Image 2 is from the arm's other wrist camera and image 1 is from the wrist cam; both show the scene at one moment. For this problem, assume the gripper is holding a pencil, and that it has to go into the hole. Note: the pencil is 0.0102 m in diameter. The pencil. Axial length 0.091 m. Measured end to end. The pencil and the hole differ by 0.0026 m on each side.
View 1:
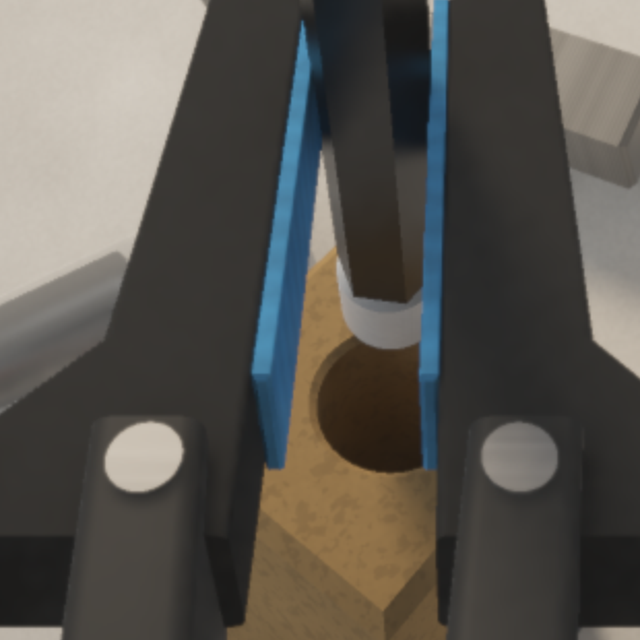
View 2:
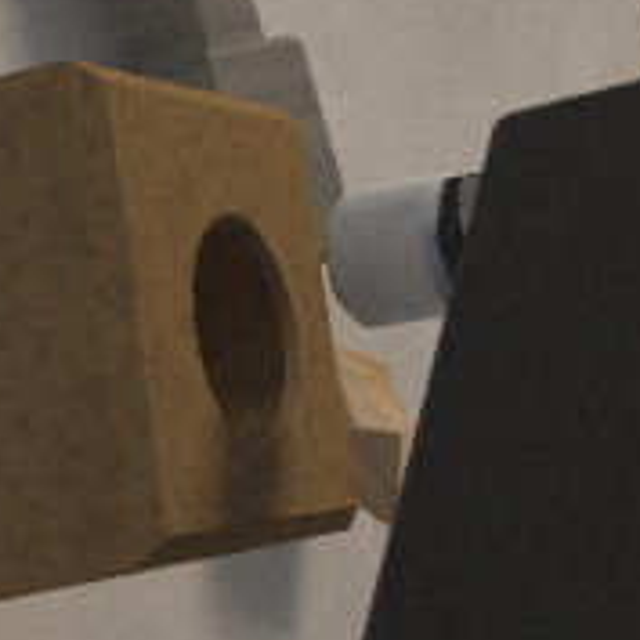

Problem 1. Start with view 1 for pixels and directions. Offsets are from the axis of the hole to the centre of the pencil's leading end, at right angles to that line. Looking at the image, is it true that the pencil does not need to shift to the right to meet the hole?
Yes

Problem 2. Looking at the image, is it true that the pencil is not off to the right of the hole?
No

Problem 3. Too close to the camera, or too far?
Too far.

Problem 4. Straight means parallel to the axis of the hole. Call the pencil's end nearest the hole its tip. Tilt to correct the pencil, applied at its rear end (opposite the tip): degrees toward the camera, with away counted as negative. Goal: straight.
-5.7°

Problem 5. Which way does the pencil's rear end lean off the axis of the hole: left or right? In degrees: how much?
Left, 0.8 degrees

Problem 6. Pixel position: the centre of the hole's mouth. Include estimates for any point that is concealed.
[392, 397]

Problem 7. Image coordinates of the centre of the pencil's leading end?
[393, 307]

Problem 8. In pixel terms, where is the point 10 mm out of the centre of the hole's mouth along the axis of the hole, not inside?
[388, 340]

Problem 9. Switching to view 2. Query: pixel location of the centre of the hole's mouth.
[248, 330]

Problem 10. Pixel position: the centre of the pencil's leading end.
[351, 261]

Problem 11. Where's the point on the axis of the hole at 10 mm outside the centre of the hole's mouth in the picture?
[378, 301]

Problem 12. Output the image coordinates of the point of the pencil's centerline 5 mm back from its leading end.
[413, 250]

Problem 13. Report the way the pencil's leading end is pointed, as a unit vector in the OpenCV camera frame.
[-0.94, 0.20, 0.28]

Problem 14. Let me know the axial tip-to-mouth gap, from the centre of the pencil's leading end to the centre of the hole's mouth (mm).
6.6 mm

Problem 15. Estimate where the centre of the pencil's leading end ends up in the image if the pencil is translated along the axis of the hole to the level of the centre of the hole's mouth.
[268, 279]

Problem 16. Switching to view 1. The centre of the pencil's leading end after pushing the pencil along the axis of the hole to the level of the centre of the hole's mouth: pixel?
[395, 344]
